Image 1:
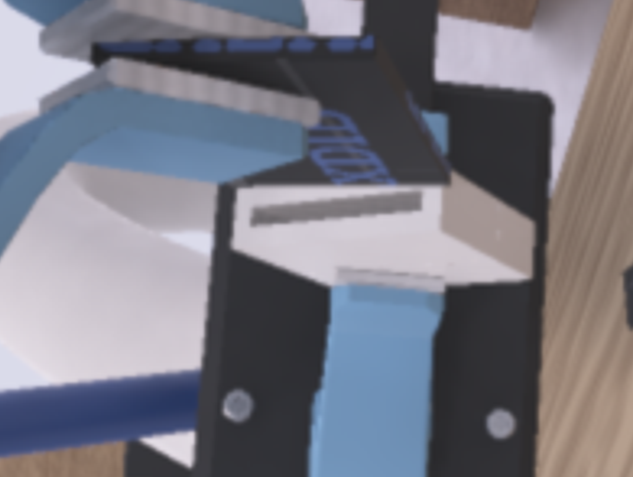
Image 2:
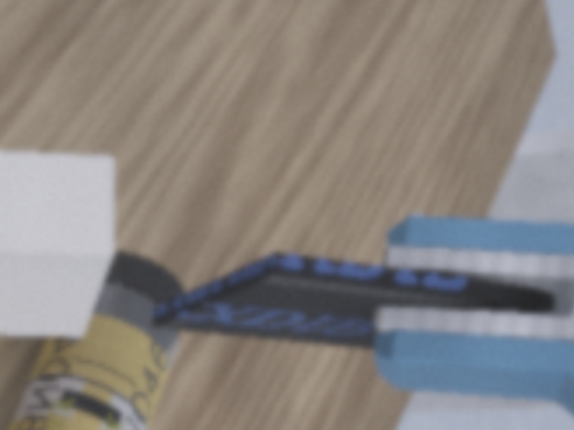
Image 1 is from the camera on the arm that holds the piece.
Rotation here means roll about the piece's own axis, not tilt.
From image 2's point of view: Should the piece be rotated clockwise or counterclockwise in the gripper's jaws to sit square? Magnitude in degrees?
2° clockwise

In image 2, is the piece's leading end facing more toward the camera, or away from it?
Toward

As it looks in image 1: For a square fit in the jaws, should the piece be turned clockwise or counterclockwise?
Counterclockwise

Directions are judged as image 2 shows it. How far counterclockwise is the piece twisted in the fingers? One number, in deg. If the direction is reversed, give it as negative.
+2
